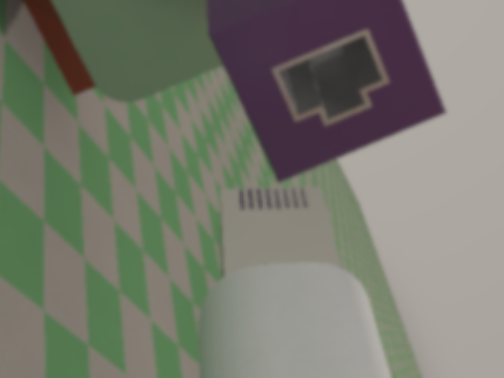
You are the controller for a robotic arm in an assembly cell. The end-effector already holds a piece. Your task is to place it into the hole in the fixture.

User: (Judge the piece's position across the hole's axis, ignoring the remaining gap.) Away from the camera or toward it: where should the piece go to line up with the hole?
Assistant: Toward it
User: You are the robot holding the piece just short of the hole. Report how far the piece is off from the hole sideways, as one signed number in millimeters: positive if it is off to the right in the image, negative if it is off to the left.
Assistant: -11.1 mm
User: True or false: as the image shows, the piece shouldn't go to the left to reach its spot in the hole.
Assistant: True
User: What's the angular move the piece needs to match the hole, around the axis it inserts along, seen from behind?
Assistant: 24 degrees counterclockwise
